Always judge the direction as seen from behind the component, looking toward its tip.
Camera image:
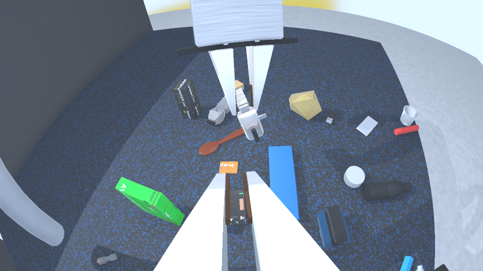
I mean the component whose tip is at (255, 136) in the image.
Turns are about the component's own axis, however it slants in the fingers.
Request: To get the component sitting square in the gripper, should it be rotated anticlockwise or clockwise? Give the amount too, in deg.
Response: Anticlockwise, 18 degrees
